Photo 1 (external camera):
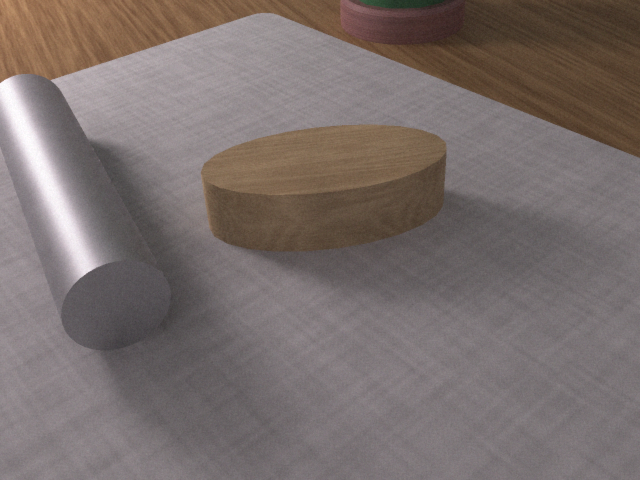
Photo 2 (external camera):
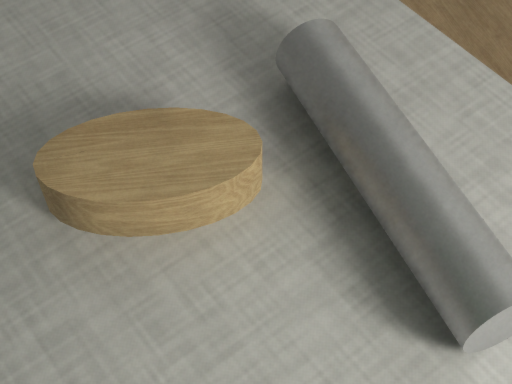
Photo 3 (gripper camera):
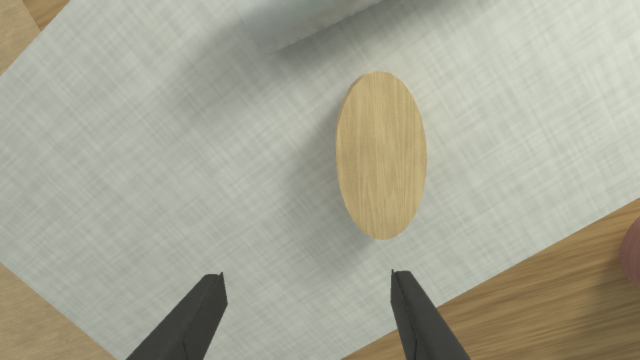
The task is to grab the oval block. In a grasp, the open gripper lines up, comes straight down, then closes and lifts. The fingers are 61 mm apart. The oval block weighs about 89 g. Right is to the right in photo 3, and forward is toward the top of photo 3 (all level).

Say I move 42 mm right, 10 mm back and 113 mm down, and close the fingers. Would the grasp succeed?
Yes
